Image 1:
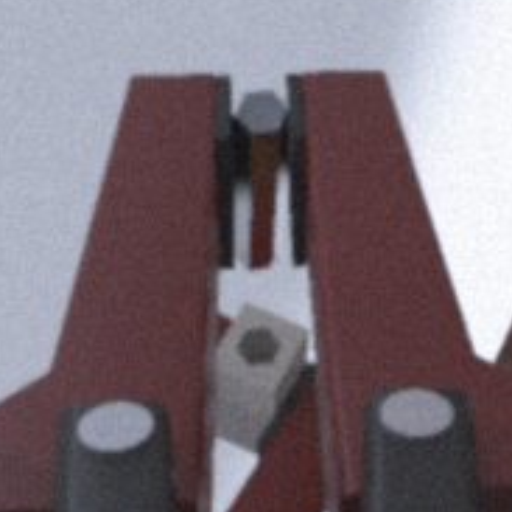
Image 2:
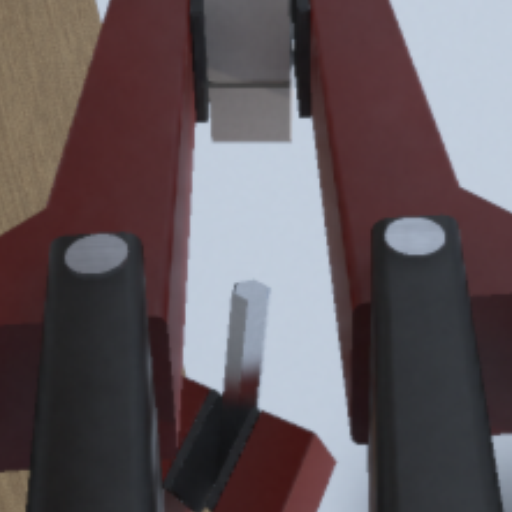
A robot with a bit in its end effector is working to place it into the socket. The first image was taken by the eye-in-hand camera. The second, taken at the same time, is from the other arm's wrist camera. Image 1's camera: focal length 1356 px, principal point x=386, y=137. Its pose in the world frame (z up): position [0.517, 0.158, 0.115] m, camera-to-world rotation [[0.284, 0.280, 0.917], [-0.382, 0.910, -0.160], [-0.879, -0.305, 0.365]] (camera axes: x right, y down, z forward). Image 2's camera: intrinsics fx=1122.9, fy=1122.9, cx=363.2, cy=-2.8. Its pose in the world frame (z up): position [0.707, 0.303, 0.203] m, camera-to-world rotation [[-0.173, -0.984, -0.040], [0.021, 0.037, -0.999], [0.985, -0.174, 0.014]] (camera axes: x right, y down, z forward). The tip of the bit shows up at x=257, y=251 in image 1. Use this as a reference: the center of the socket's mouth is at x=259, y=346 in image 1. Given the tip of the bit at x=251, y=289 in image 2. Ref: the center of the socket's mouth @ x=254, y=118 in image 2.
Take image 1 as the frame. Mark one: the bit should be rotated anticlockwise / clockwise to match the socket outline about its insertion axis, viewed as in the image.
clockwise
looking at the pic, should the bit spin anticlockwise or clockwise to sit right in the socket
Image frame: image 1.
clockwise
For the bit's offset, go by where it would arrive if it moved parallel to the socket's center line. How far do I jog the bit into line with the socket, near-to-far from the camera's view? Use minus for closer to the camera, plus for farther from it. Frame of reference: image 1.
+2.0 mm
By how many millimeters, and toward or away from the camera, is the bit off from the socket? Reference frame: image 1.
2.0 mm toward the camera.
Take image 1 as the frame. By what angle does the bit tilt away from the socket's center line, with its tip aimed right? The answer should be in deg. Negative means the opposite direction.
-1
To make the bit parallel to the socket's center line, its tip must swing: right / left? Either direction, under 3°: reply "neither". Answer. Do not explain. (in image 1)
neither
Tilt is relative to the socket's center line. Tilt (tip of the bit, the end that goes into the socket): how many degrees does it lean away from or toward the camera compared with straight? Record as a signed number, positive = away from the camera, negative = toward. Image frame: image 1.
10°
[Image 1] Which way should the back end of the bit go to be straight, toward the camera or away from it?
Away from the camera, by 10°.
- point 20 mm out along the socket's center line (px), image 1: x=256, y=269
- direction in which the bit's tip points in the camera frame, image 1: [-0.10, 0.46, 0.88]
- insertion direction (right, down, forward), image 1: [-0.06, 0.60, 0.80]
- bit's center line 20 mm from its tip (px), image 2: x=240, y=407
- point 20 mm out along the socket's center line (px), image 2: x=258, y=240
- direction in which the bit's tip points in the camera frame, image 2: [0.11, -0.93, -0.34]
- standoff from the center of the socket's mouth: 27.3 mm
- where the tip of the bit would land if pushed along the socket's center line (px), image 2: x=244, y=125
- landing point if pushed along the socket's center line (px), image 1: x=260, y=359
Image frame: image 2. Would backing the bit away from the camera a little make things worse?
No
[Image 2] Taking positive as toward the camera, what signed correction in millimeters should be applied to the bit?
-1.5 mm
